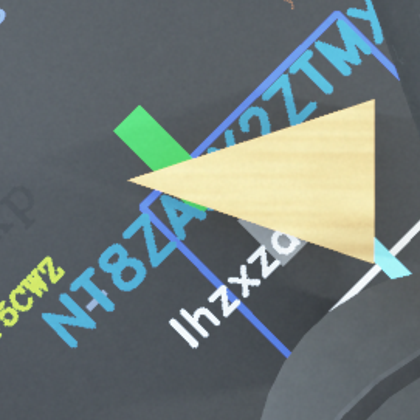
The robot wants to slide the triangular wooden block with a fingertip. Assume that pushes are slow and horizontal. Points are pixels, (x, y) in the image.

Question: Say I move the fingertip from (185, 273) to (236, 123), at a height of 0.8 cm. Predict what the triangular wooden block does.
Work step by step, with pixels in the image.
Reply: In the image, it goes mostly up.
The center of mass is at (287, 180).
The push's line passes left of the center of mass.
Pushing up, left of the center of mass, turns it clockwise.
Answer: It slides, and turns clockwise by about 60° (seen from above).
